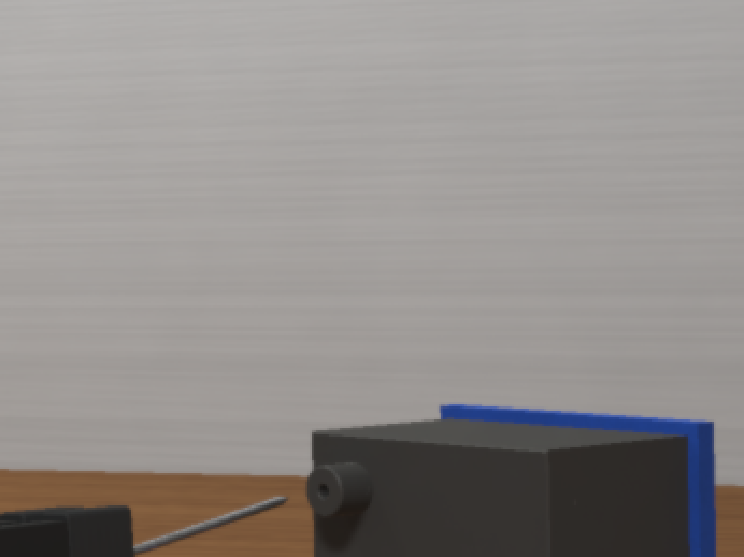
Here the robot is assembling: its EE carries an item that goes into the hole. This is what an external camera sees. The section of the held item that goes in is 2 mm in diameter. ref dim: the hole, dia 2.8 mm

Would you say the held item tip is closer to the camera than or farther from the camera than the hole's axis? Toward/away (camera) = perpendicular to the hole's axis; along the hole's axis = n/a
farther

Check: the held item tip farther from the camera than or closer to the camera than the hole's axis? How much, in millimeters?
farther, 10.4 mm

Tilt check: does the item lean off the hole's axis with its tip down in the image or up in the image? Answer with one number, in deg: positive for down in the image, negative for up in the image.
-8

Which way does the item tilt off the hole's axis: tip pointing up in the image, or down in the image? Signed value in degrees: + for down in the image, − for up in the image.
-8

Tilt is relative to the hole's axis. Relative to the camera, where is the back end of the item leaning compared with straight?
Toward the camera
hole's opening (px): (323, 491)
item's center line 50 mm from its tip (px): (139, 549)
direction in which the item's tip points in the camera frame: [0.66, -0.11, 0.74]
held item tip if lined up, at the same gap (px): (322, 491)
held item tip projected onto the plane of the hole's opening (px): (288, 498)
